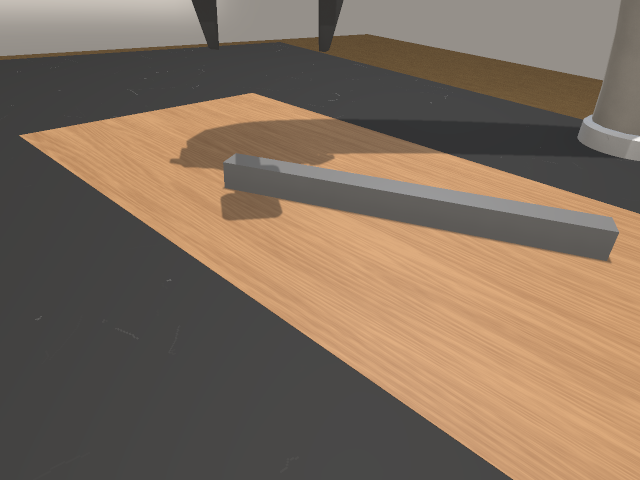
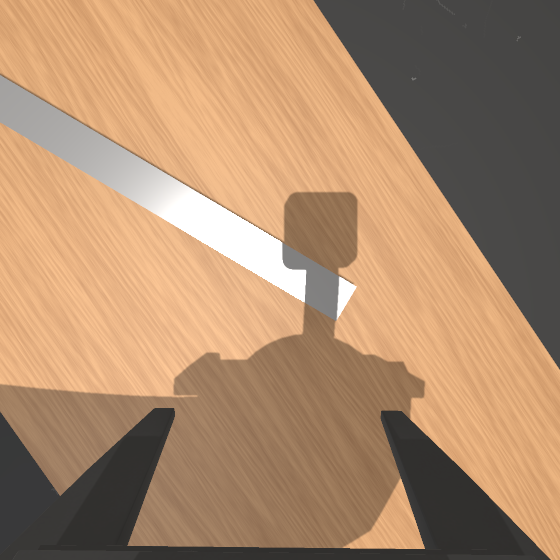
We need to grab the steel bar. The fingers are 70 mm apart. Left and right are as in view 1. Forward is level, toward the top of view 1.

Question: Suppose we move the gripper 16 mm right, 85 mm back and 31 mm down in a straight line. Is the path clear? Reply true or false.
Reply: true
